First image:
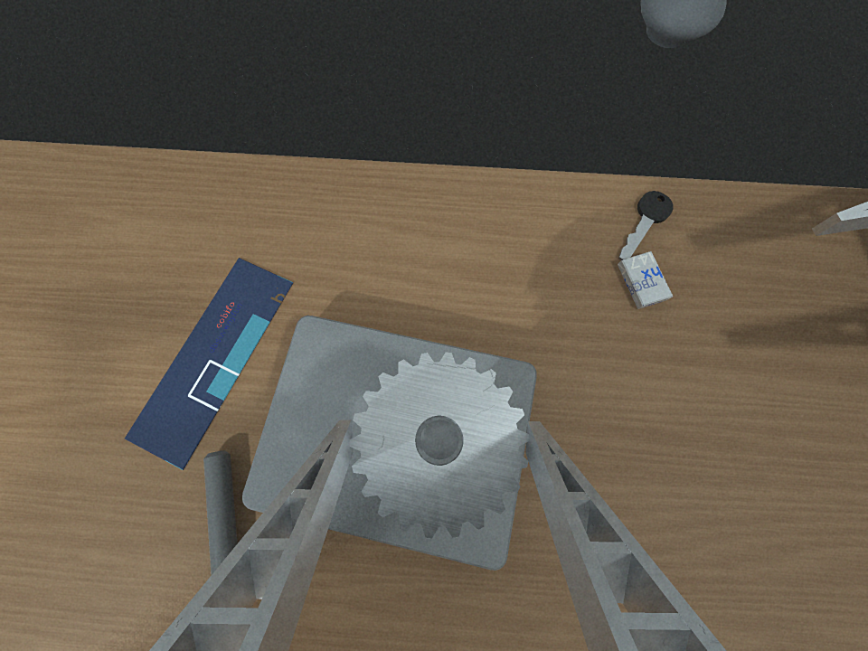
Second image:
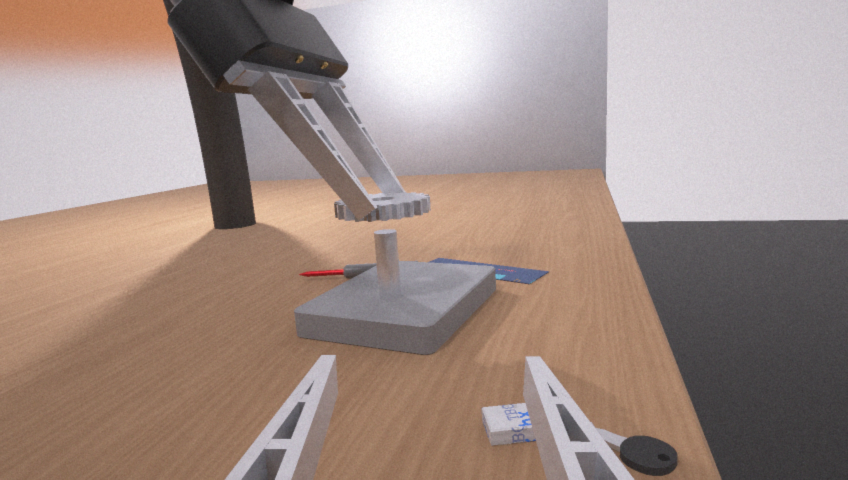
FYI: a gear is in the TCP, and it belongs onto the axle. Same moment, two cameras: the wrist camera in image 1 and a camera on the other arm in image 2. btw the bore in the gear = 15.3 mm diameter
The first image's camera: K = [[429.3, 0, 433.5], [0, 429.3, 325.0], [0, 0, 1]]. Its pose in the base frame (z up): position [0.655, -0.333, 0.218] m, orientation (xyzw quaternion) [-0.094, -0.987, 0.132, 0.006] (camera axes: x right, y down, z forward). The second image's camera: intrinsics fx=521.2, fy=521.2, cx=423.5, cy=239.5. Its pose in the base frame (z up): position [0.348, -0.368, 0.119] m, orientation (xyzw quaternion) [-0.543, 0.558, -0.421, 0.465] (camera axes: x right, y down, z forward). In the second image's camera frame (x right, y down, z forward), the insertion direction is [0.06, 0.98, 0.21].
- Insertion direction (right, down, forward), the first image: [0.01, 0.26, 0.96]
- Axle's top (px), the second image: [385, 231]
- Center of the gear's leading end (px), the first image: [439, 440]
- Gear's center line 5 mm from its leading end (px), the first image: [439, 440]
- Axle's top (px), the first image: [439, 439]
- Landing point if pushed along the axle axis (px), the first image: [439, 440]
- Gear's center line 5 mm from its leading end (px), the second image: [382, 204]
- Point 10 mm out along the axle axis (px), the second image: [383, 215]
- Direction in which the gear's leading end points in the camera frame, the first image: [0.01, 0.26, 0.96]
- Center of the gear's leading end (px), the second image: [383, 212]
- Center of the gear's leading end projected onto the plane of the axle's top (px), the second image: [384, 231]
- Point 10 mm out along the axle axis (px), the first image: [439, 439]
